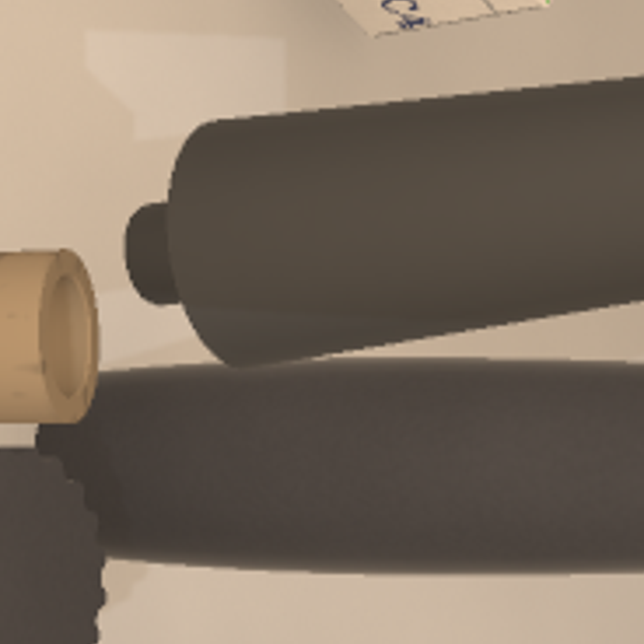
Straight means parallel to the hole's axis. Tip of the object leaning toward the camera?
No
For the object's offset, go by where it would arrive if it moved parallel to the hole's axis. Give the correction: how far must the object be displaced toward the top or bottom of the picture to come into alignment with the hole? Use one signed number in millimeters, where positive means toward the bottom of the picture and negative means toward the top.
+4.3 mm
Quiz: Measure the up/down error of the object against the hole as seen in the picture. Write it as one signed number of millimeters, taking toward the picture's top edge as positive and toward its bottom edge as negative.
+4.3 mm
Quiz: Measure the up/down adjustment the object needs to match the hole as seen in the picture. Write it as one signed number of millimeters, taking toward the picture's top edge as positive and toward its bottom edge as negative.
-4.3 mm
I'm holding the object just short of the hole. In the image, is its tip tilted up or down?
Down
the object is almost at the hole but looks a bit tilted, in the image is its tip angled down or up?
its tip is angled down.
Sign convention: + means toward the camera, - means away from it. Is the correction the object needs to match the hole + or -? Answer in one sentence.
The correction is +.
